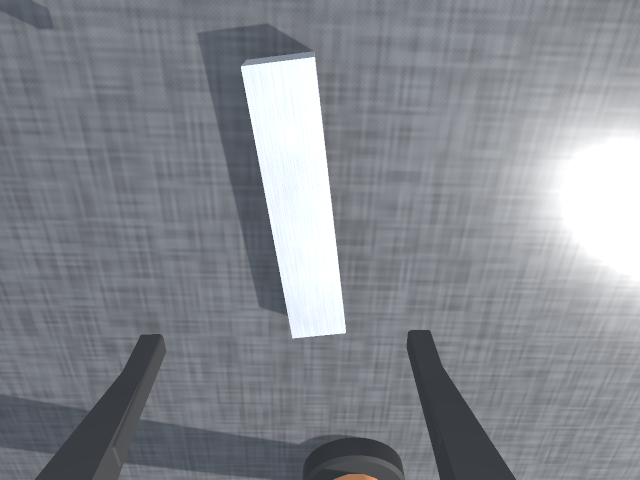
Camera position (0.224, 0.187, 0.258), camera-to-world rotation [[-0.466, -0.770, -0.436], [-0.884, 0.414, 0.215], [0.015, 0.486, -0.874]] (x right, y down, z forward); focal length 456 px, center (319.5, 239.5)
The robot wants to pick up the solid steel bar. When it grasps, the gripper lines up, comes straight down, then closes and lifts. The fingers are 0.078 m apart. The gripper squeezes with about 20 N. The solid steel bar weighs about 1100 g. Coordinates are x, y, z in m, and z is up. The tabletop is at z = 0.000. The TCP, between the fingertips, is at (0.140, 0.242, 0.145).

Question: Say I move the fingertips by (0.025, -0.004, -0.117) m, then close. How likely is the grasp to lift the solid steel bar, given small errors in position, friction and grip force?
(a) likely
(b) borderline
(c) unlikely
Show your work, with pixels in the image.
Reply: Open fingertips: (204, 154) and (354, 152)
Their height above the table: 0.028 m
Way in: clear.
Between the pads: nothing. They close 0.005 m short of it.
Answer: c
